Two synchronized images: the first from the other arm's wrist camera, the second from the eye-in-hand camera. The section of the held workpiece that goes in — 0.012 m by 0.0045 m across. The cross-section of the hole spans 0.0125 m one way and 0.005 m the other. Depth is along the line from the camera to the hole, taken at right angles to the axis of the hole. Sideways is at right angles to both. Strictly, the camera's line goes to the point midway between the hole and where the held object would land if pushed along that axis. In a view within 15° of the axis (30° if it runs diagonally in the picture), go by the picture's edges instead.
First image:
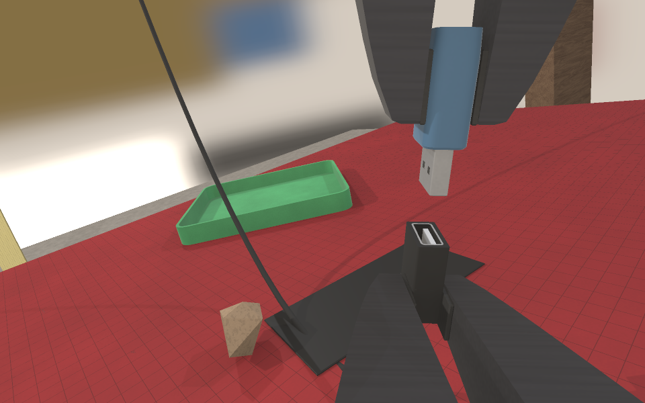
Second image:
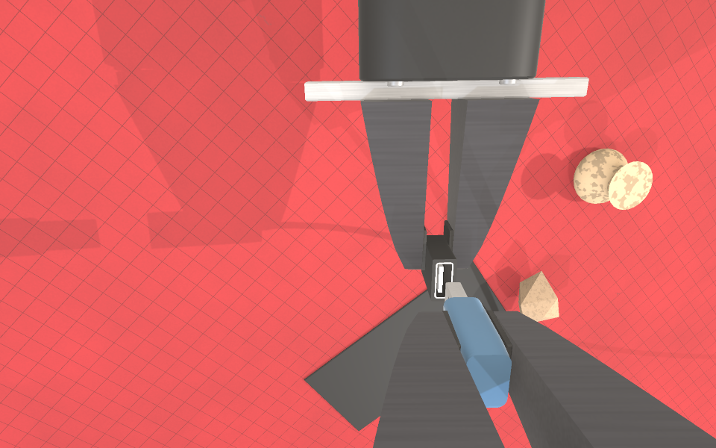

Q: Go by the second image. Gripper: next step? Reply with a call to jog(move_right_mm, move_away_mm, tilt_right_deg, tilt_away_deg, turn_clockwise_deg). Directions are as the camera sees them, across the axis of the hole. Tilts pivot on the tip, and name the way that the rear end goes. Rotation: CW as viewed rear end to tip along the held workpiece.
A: jog(0.0, 0.0, 0, 0, 0)
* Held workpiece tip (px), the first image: (432, 188)
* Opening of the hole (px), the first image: (426, 233)
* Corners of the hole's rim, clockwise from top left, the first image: (412, 223), (430, 224), (442, 244), (422, 244)
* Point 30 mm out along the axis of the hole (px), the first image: (440, 124)
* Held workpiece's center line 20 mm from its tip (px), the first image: (441, 110)
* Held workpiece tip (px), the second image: (451, 299)
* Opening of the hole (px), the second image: (443, 280)
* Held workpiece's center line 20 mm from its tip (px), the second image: (467, 336)
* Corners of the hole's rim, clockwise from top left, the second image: (437, 263), (452, 263), (450, 296), (435, 297)
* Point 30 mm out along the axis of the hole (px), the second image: (464, 329)
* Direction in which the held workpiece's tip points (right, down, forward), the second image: [0.01, -0.31, 0.95]
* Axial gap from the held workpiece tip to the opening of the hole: 0.0132 m
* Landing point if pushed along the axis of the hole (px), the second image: (443, 280)
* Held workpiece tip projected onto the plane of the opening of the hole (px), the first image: (426, 233)
